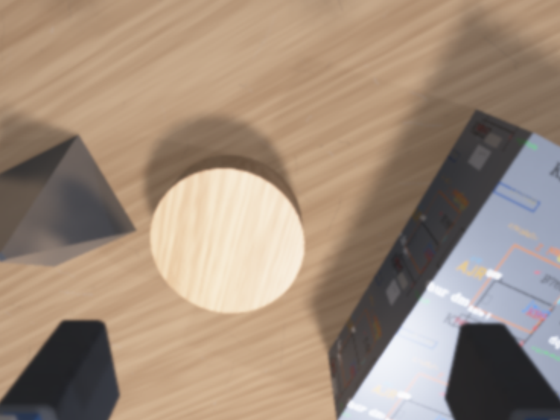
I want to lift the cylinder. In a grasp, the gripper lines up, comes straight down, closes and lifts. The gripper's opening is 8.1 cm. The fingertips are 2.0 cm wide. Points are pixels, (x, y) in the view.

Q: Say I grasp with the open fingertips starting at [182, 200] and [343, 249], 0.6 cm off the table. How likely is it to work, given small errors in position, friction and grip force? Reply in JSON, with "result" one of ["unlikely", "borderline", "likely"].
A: {"result": "unlikely"}
